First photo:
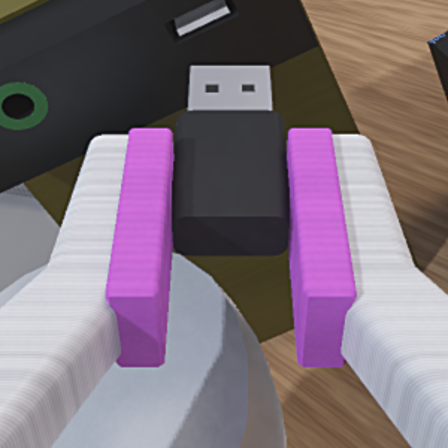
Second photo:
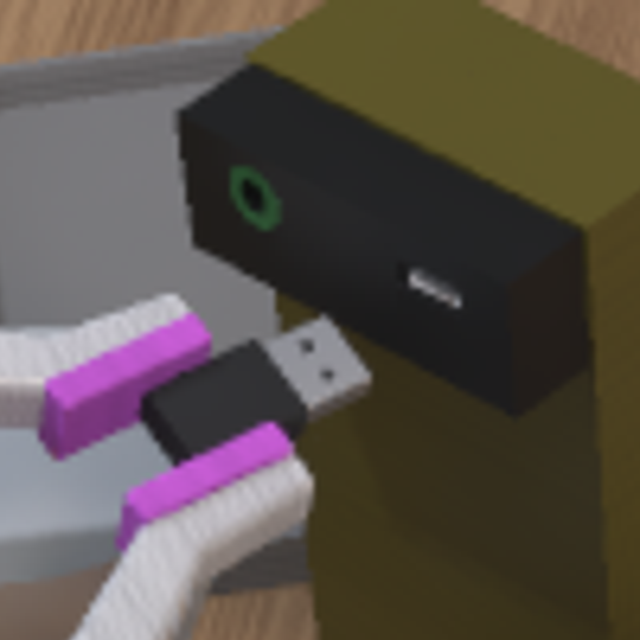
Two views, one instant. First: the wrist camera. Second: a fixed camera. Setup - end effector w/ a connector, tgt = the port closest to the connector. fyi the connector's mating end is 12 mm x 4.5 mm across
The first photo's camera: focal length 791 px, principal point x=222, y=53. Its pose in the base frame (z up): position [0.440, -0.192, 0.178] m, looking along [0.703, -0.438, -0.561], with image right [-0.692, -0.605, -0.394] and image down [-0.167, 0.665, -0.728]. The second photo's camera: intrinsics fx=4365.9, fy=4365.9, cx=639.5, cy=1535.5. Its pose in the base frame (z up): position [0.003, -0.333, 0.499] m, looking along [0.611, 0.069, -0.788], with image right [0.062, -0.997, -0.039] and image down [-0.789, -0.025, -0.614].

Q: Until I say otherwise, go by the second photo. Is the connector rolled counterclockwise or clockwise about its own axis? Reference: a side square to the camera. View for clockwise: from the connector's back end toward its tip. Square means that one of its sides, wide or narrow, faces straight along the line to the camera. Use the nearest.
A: Counterclockwise

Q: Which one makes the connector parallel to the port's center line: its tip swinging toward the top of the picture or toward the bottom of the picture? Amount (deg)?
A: 8° up

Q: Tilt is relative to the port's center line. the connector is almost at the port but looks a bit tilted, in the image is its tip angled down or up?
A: its tip is angled down.

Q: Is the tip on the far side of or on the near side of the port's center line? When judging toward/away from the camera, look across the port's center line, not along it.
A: Near side

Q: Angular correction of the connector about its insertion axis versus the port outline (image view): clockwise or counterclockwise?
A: counterclockwise

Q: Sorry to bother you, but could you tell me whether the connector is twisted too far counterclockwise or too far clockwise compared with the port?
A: Clockwise

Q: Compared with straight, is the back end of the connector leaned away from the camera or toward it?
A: Away from the camera

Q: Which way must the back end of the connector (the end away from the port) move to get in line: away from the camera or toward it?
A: Toward it

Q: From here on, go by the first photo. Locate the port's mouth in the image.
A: x=201, y=19

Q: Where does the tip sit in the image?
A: x=230, y=76

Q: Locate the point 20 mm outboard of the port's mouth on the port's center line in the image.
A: x=221, y=86

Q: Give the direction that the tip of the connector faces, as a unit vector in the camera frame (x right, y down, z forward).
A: [0.01, -0.59, 0.80]

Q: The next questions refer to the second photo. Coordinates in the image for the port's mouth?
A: x=427, y=288

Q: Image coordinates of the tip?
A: x=347, y=354

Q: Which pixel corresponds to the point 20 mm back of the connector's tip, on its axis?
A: x=233, y=408

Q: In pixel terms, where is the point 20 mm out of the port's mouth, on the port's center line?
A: x=333, y=354

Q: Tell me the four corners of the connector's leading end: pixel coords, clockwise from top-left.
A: x=326, y=313, x=373, y=376, x=368, y=394, x=321, y=332

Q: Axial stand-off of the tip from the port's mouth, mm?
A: 19 mm

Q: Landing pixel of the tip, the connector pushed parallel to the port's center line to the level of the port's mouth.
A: x=436, y=291

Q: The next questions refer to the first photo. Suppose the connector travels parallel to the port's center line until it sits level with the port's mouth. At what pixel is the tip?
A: x=210, y=14

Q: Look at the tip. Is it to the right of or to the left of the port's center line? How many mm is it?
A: 2 mm right
